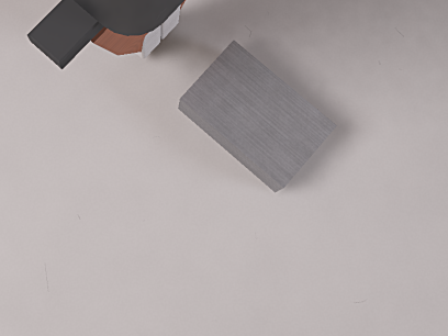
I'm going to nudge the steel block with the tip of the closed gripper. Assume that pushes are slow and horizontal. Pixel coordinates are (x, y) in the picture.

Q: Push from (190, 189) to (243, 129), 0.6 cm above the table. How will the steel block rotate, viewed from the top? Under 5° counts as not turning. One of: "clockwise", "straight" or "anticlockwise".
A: straight
